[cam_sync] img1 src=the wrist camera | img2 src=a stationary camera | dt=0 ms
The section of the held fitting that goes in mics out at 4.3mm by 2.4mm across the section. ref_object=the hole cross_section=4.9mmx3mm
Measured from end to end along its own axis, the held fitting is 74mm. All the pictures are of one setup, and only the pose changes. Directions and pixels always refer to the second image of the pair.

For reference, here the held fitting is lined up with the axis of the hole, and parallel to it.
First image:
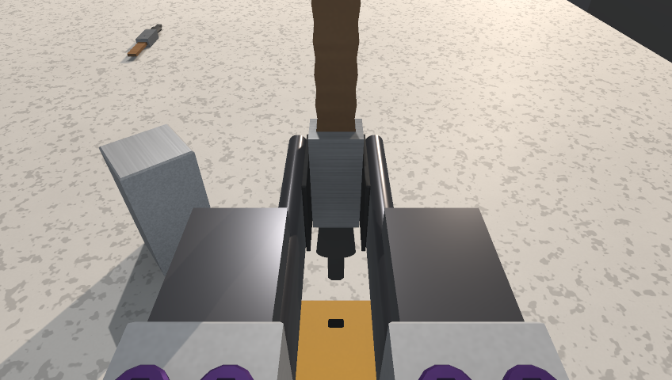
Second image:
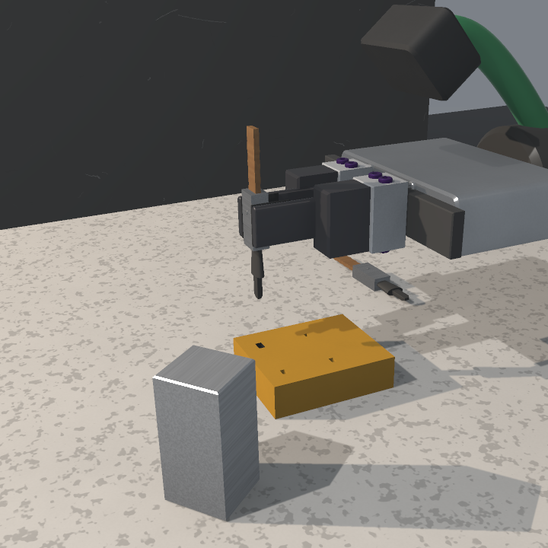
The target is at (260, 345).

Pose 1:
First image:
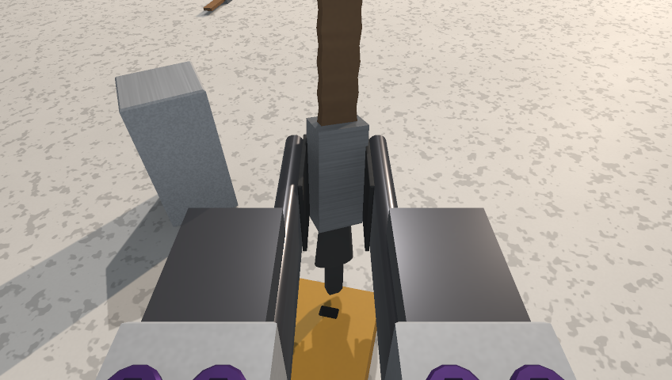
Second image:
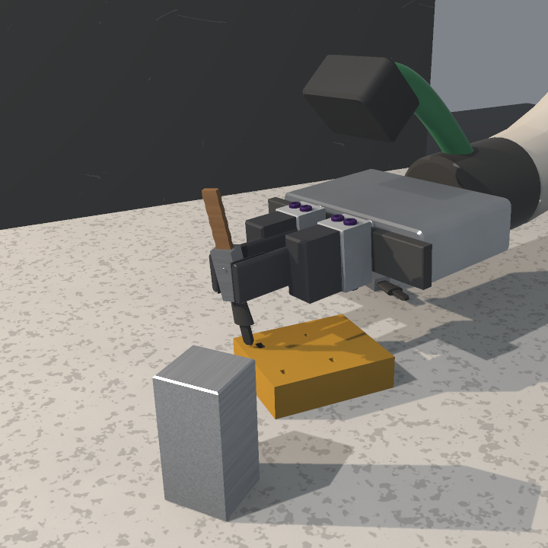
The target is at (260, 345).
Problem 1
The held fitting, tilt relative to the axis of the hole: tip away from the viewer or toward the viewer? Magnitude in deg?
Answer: away, 4 degrees
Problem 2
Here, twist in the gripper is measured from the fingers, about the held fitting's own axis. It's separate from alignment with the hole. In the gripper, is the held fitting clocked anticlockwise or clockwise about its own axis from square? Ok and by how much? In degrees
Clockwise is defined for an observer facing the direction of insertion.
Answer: anticlockwise, 22 degrees
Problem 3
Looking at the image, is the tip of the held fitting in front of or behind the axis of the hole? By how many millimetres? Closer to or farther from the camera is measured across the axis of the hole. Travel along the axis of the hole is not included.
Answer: in front, 1.8 mm
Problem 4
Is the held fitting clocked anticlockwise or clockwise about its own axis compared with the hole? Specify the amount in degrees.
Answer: anticlockwise, 36 degrees

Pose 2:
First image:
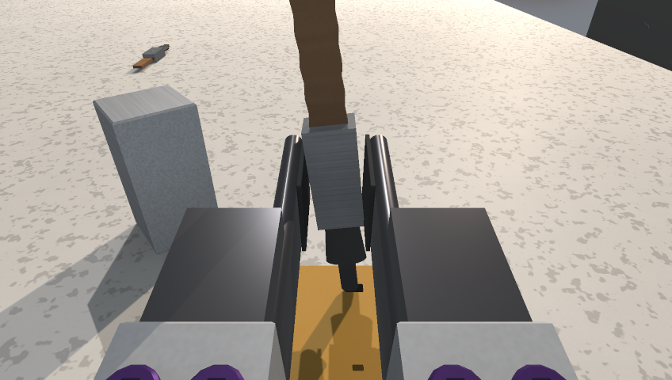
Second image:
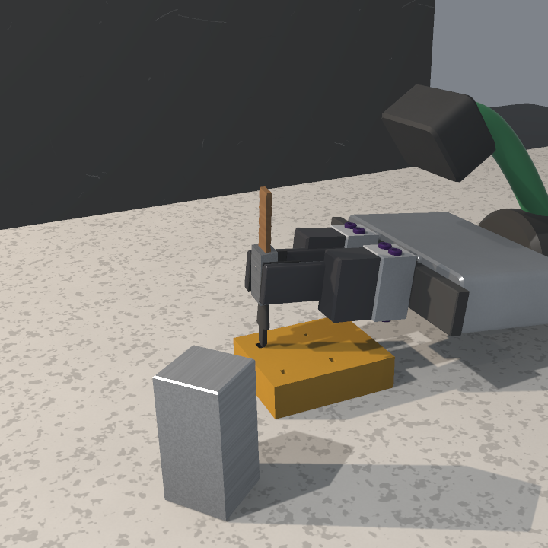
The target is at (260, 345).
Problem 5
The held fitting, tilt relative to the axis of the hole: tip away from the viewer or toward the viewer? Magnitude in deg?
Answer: away, 6 degrees
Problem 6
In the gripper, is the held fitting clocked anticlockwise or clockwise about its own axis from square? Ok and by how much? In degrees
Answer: 0 degrees
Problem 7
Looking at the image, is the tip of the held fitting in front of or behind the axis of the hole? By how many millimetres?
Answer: in front, 0.7 mm
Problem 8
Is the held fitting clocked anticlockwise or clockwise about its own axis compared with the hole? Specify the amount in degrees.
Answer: 0 degrees

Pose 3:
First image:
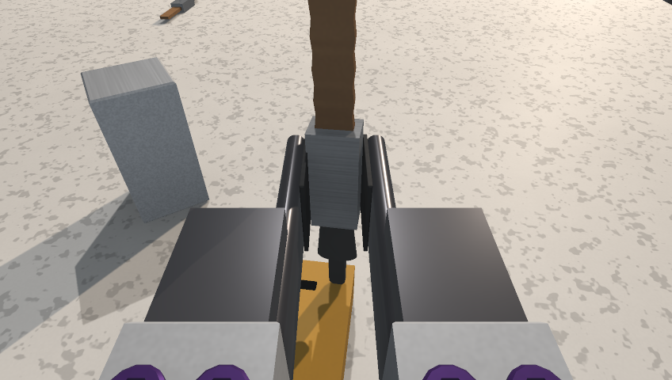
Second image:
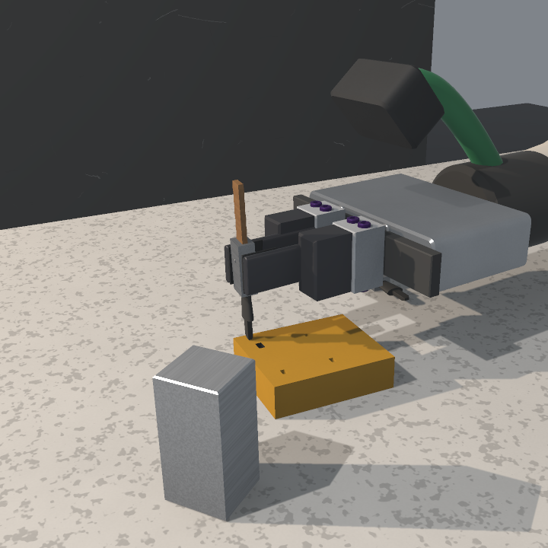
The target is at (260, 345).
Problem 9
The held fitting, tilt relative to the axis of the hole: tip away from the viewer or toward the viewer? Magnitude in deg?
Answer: away, 2 degrees
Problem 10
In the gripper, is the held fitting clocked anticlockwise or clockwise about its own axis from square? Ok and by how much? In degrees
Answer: clockwise, 9 degrees
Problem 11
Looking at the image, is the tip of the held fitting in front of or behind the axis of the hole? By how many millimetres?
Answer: behind, 6.7 mm
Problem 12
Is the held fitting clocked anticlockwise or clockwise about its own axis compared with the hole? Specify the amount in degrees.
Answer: clockwise, 2 degrees

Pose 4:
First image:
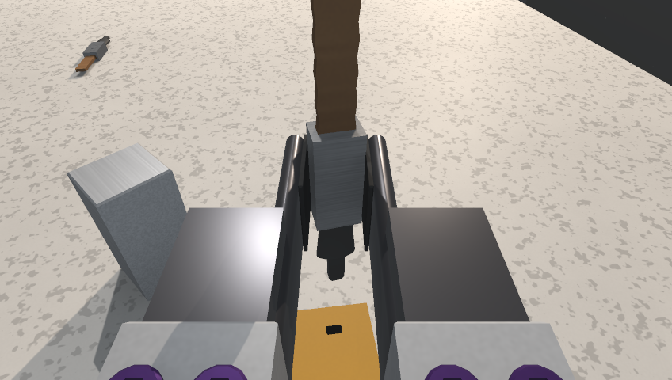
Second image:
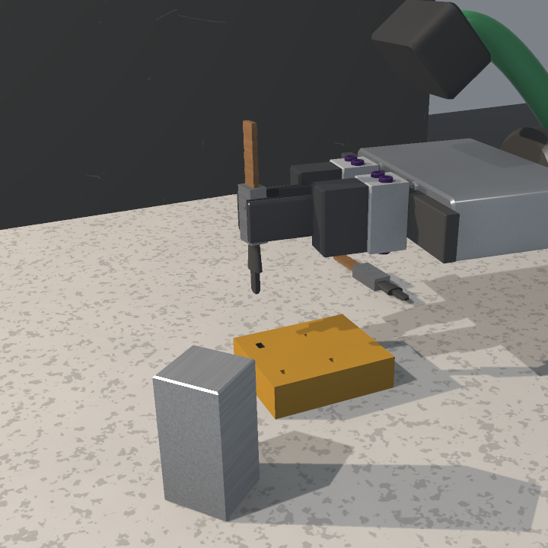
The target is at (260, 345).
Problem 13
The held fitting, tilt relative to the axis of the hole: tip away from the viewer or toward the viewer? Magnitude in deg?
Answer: 0 degrees
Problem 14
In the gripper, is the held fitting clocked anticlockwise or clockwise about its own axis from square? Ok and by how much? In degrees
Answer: anticlockwise, 14 degrees
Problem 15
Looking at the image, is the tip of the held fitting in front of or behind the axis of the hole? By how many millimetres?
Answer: behind, 0.3 mm
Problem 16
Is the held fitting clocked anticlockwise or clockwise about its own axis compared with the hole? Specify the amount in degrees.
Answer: anticlockwise, 6 degrees

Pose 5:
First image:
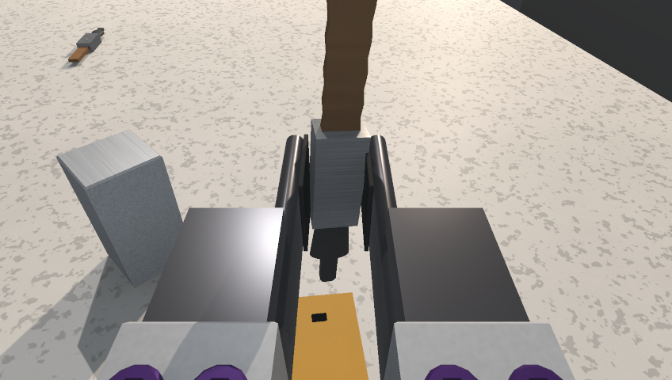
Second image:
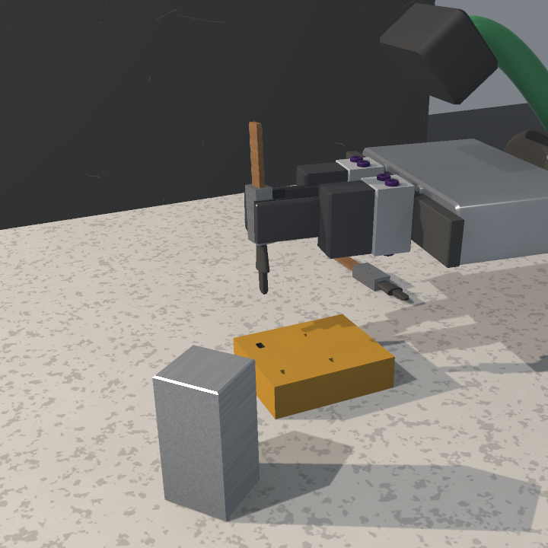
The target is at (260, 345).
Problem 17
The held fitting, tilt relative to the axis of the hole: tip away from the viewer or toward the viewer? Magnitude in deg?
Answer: toward, 2 degrees
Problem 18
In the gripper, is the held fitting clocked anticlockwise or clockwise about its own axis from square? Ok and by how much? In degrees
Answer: anticlockwise, 10 degrees
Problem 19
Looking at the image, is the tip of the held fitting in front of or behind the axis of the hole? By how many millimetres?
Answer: behind, 2.9 mm
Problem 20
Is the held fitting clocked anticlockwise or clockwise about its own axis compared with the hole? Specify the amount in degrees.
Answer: anticlockwise, 3 degrees
